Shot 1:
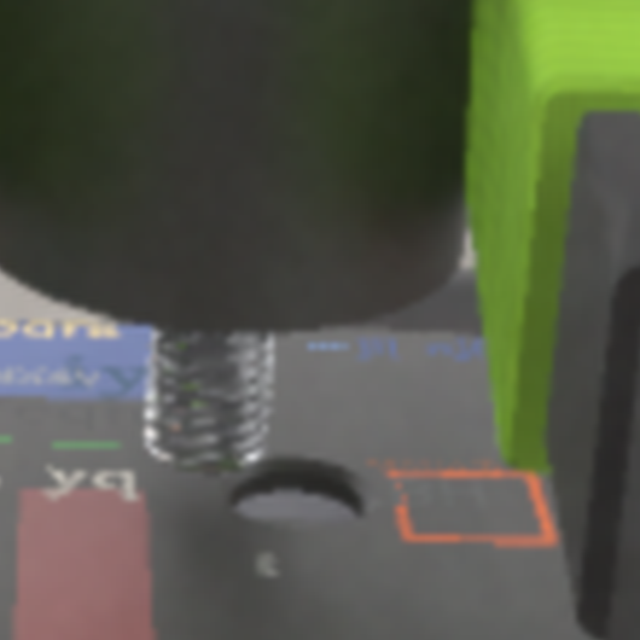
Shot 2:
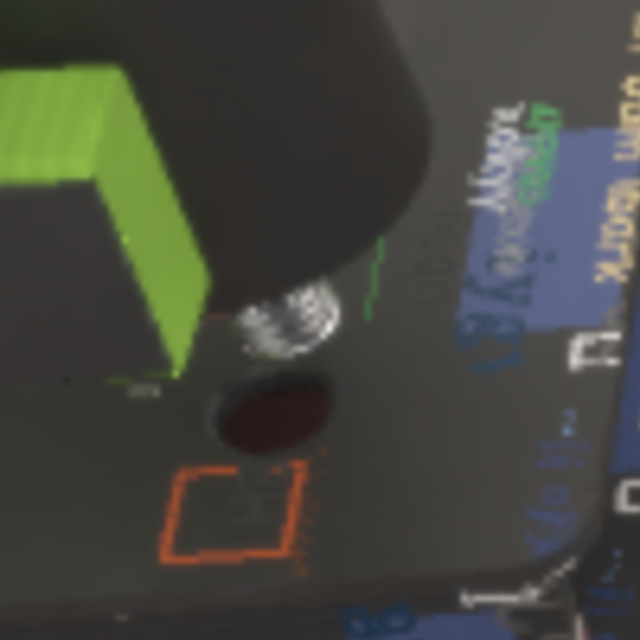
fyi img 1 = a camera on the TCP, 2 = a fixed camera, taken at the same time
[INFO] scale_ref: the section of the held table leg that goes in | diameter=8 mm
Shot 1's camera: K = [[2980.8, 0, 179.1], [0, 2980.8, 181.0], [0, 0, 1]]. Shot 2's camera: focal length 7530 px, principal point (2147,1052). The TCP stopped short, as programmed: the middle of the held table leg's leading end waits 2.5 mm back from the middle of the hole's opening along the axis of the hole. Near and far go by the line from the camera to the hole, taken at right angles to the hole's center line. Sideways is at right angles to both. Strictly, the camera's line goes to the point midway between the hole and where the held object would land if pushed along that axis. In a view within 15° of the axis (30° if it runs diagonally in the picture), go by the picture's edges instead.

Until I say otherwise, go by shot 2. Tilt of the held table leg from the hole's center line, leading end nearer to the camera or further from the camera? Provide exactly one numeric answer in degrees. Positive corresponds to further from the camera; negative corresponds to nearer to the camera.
-1
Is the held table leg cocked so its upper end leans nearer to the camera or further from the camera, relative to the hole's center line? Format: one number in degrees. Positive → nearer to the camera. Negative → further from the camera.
-1
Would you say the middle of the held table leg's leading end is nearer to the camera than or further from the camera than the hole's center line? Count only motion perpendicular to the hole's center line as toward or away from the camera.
Further
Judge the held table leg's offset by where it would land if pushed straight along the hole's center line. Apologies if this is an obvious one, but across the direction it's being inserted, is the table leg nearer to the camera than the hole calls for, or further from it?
further
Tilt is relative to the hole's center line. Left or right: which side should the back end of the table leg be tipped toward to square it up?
Right
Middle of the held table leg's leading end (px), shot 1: (205,445)
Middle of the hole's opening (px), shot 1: (297,492)
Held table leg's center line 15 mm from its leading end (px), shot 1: (217,234)
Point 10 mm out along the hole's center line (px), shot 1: (307,351)
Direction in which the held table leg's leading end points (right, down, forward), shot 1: [-0.05, 0.92, 0.39]
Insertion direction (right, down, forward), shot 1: [-0.05, 0.93, 0.36]
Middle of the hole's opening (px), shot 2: (270,406)
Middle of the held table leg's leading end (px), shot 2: (288,325)
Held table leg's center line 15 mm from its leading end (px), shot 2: (228,179)
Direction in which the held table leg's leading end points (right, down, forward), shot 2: [0.11, 0.65, 0.76]
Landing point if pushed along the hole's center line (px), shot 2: (297,349)
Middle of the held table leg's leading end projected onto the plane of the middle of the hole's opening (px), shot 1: (203,481)
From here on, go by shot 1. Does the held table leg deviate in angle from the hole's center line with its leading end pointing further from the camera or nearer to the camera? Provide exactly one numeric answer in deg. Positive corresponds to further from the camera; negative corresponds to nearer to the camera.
2
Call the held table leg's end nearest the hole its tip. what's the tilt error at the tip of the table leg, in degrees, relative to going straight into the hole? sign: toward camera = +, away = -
-2°
